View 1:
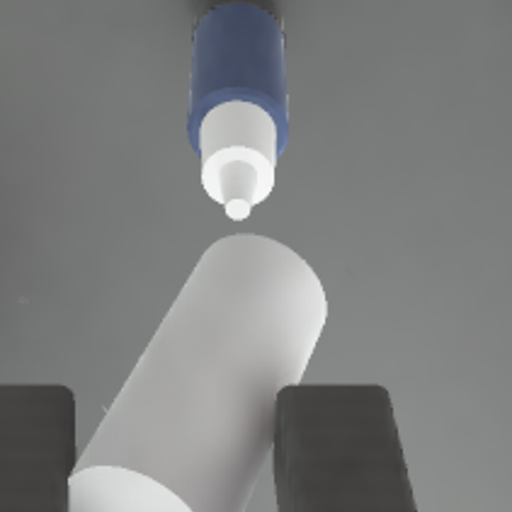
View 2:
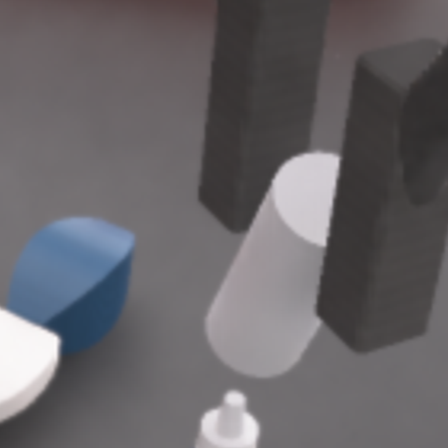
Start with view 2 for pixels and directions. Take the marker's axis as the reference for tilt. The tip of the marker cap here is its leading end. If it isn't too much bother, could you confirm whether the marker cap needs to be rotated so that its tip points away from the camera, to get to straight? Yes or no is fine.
No
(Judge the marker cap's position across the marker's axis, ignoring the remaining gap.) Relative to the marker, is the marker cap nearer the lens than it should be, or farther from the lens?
Farther
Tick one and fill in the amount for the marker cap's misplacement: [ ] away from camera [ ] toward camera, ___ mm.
Away from camera, 4.0 mm
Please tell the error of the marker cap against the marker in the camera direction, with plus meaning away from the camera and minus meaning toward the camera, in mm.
+4.0 mm
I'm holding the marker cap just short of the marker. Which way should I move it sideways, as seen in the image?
Left.
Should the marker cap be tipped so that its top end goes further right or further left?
left
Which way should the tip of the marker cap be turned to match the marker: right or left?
Right
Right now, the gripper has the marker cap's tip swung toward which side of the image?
Left
